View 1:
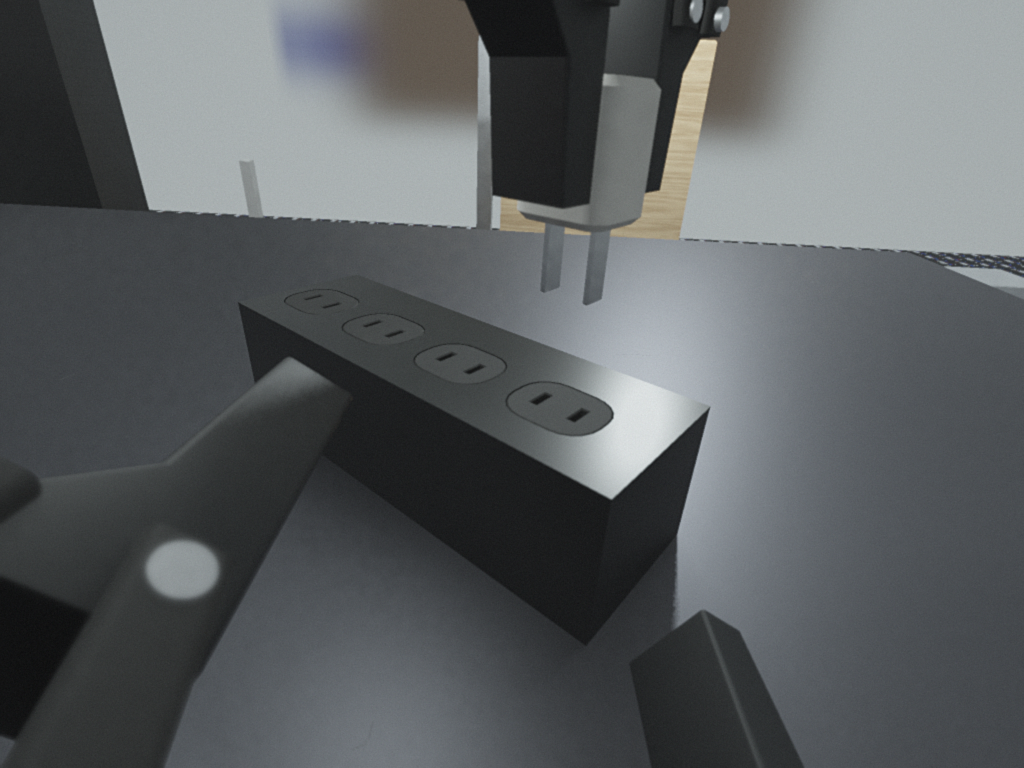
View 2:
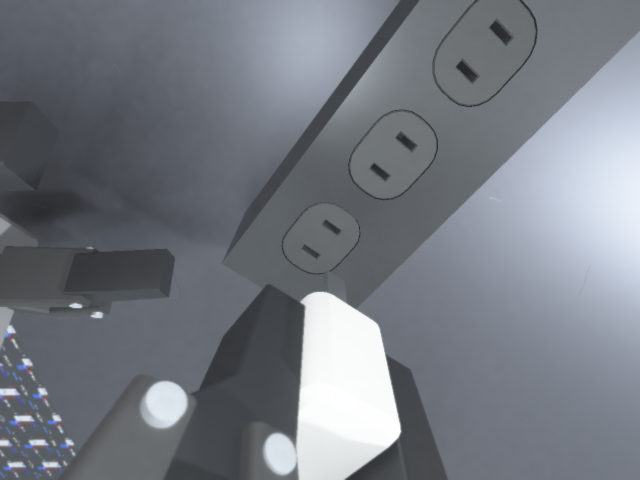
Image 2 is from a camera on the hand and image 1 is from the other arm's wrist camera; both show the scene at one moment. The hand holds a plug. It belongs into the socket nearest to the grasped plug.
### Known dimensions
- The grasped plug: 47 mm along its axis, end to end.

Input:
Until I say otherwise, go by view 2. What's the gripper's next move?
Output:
It's lined up and straight, so slide it straight in.
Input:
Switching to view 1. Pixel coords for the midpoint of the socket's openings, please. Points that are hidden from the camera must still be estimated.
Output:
(559, 406)
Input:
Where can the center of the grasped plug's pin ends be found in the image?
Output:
(570, 296)
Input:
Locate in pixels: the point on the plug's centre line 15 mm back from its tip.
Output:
(576, 234)
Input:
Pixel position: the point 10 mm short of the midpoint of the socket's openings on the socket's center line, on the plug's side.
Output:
(562, 374)
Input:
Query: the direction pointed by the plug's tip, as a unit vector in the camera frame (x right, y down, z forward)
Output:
[-0.05, 0.88, 0.47]
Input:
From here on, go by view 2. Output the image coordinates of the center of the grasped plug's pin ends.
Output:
(320, 291)
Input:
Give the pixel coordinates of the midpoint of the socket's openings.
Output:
(320, 240)
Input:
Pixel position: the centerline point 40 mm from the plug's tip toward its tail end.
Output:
(321, 412)
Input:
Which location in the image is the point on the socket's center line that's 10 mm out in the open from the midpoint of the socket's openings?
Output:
(320, 253)
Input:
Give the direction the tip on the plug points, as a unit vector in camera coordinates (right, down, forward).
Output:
[0.00, -0.46, 0.89]
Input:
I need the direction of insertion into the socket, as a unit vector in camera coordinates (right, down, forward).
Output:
[0.00, -0.46, 0.89]
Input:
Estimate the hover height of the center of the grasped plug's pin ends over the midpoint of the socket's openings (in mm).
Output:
31.9 mm
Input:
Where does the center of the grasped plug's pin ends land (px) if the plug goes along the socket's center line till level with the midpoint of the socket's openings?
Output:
(320, 240)
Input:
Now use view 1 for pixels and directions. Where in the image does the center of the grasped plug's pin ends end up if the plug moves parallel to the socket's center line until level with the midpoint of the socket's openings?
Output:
(559, 406)
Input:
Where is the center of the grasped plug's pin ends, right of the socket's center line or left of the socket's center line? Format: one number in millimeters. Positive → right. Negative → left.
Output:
0.0
